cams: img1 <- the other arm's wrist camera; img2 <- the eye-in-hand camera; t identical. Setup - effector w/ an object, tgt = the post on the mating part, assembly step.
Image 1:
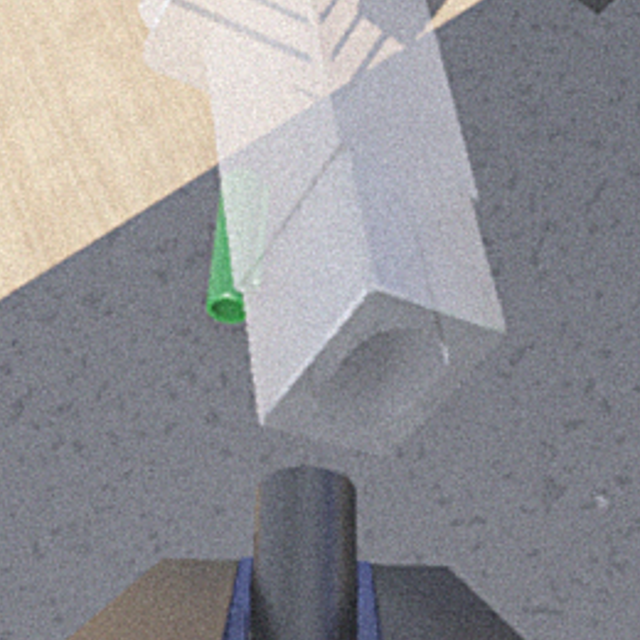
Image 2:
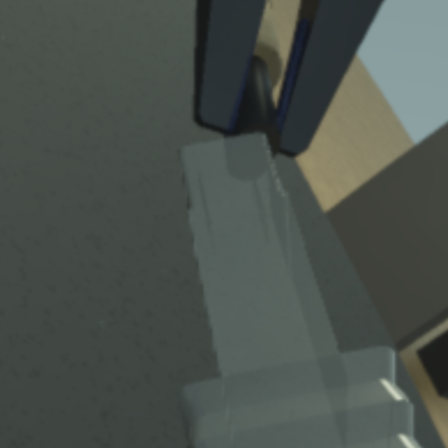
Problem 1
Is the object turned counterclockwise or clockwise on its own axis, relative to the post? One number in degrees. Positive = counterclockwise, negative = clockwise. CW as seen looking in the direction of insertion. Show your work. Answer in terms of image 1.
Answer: Across its leading end, its midline runs from (309, 359) to (446, 401)
Matched to the post, that would run from (297, 387) to (461, 374)
So it's rolled about 29° counterclockwise
=> 29
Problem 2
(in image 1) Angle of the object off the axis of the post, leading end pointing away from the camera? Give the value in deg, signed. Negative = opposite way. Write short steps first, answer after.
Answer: Leading end at (380, 381)
50 mm back along its center line: (316, 54)
If it were straight, that would be at (374, 38)
The difference has a component of 12.6 px away from the camera
At about 7.16 px/mm, that's 12.6 / 7.16 = 1.8 mm
Its back end leans asin(1.8 / 50) = 2° that way, so its leading end points toward the camera
=> -2
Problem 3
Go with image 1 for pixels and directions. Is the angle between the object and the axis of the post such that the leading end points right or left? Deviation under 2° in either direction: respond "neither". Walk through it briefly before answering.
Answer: Leading end at (380, 381)
50 mm back along its center line: (316, 54)
If it were straight, that would be at (374, 38)
The difference has a component of 57.7 px left
At about 8.47 px/mm, that's 57.7 / 8.47 = 6.8 mm
Its back end leans asin(6.8 / 50) = 8° that way, so its leading end points right
=> right
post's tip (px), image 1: (306, 509)
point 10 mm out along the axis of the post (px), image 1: (307, 418)
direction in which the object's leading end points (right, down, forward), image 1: [0.13, 0.83, -0.54]
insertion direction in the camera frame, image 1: [-0.01, 0.86, -0.51]
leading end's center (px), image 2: (226, 181)
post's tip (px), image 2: (253, 153)
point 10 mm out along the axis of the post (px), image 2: (257, 179)
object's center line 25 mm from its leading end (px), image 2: (249, 271)
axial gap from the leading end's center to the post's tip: 14.5 mm
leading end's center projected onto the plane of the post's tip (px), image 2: (222, 142)
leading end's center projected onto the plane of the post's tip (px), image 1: (382, 510)
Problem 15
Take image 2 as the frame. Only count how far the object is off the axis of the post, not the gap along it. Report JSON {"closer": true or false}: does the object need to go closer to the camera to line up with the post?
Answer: {"closer": false}
